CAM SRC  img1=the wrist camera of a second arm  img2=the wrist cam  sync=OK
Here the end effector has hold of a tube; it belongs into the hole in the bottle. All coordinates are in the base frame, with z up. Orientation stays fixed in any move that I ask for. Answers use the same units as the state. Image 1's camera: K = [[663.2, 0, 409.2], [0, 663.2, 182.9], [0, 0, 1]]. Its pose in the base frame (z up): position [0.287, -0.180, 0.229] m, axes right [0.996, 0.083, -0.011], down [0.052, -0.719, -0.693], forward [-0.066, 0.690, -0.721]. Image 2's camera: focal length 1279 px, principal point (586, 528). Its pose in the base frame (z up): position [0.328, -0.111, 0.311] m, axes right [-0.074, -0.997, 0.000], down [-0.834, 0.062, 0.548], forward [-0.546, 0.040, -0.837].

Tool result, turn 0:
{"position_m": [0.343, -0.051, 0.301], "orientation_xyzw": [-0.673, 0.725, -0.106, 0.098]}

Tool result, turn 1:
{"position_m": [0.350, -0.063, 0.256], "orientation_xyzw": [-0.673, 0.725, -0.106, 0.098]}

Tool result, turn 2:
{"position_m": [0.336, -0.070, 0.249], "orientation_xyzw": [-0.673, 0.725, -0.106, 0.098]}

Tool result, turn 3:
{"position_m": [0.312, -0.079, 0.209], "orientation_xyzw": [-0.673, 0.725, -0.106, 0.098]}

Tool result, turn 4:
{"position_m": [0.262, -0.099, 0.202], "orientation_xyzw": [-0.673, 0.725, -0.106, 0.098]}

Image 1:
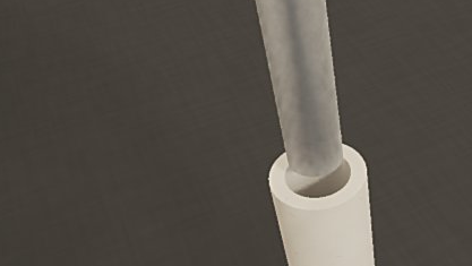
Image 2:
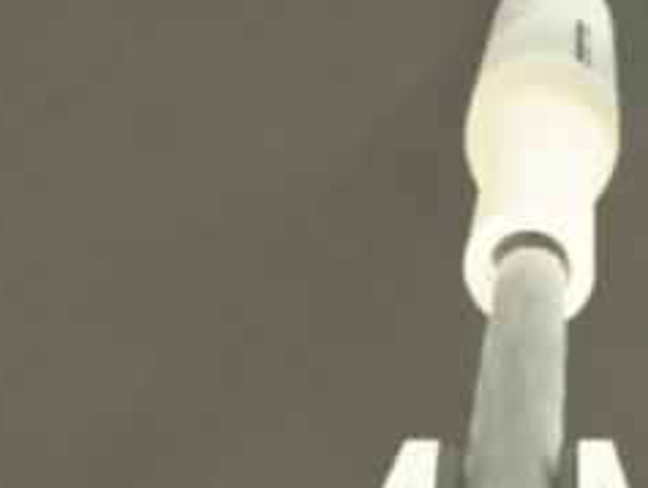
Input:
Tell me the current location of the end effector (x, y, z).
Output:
[0.262, -0.099, 0.202]
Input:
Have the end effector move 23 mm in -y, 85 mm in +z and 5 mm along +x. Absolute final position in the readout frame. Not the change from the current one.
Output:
[0.267, -0.122, 0.287]
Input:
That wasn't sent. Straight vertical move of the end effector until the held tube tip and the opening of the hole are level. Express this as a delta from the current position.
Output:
[0.000, 0.000, -0.004]
